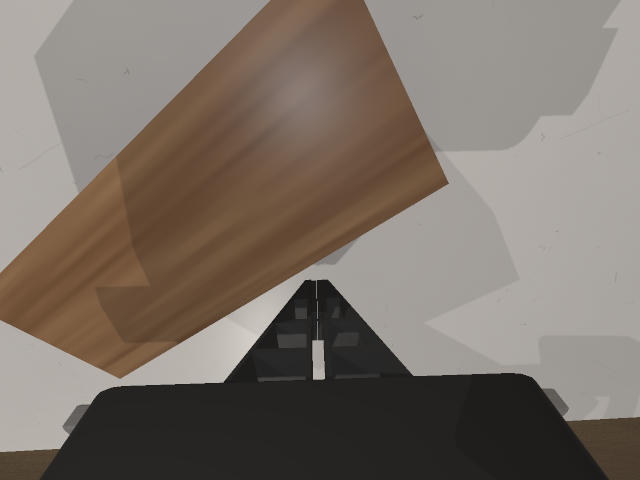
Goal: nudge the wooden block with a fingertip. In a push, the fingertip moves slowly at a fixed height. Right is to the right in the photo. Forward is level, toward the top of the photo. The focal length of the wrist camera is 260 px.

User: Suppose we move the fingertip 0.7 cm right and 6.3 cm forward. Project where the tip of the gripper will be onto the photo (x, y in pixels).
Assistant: (336, 151)

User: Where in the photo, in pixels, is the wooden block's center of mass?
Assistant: (211, 211)

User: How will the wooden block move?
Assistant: It slides, and turns counterclockwise by about 25° (seen from above).

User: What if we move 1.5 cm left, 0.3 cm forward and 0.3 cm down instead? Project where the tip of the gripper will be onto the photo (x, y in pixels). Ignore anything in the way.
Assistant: (283, 284)

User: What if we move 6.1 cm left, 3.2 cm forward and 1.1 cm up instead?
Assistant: (143, 251)

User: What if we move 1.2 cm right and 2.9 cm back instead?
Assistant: (340, 334)

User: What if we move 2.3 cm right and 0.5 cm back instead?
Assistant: (366, 300)

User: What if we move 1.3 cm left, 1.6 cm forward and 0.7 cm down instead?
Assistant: (286, 255)

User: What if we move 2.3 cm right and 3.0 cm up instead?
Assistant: (382, 349)

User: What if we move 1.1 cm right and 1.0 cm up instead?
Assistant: (343, 309)
